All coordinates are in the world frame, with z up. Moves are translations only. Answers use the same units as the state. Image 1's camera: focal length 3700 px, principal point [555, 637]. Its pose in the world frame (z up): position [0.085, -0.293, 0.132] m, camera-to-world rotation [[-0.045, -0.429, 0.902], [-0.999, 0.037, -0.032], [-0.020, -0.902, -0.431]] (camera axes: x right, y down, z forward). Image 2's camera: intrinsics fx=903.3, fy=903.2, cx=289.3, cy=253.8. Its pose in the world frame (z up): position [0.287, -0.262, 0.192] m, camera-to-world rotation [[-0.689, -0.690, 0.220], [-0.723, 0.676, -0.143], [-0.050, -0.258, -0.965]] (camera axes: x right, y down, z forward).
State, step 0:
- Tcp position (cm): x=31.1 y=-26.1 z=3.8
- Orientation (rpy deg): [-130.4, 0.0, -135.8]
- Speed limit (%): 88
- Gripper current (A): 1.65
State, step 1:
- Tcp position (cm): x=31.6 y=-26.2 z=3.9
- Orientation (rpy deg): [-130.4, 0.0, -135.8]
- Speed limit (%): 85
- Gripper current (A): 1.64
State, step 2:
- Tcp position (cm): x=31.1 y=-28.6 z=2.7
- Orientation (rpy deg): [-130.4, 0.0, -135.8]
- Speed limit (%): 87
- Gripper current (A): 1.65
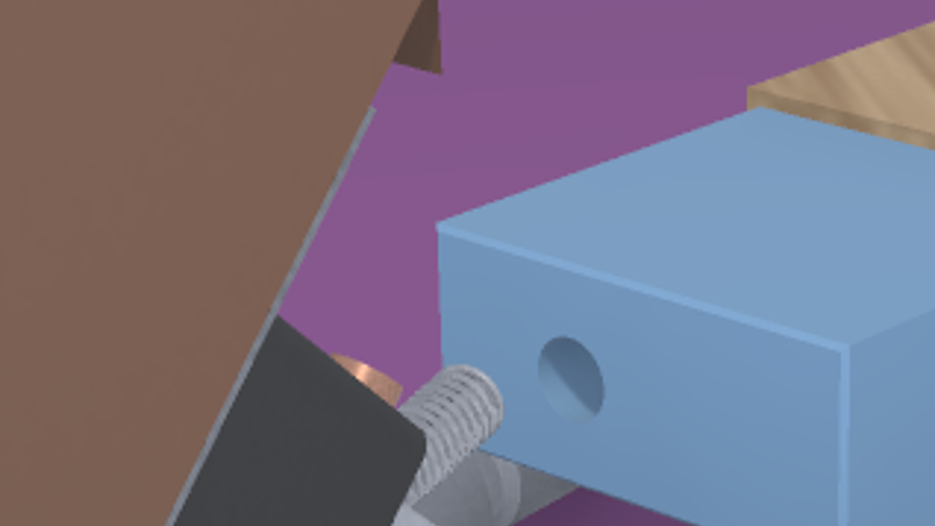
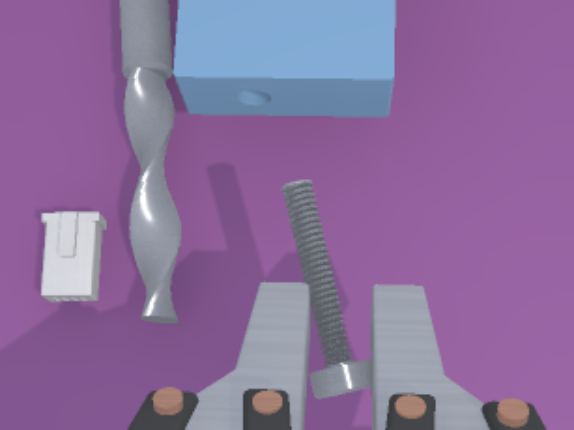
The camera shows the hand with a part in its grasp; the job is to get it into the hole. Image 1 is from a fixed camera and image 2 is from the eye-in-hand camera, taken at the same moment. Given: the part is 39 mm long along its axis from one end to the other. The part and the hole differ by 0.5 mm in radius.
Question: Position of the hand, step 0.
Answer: x=31.1 y=-26.1 z=3.8
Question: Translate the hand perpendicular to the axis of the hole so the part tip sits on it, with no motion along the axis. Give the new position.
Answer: x=31.8 y=-27.9 z=2.0
